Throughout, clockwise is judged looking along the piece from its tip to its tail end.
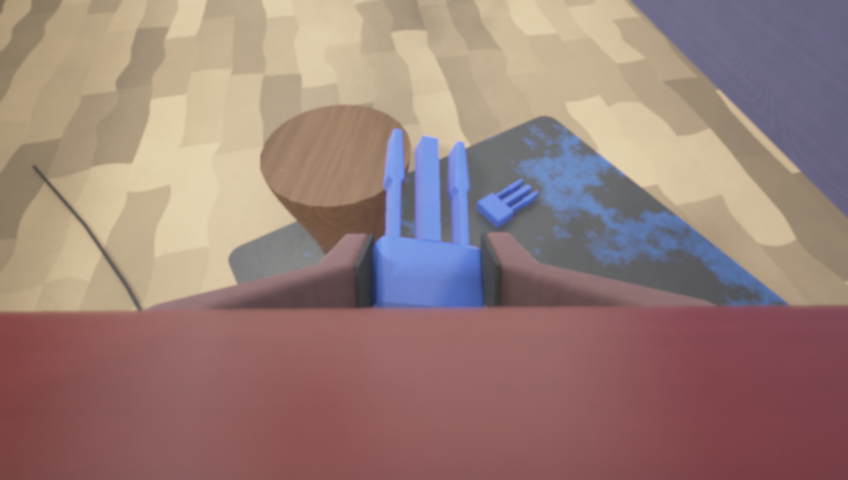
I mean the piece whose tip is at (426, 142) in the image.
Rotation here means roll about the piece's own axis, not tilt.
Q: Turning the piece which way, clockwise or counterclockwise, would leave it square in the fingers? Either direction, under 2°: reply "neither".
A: clockwise
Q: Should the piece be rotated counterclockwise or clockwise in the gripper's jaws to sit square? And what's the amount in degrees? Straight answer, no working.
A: clockwise, 19°
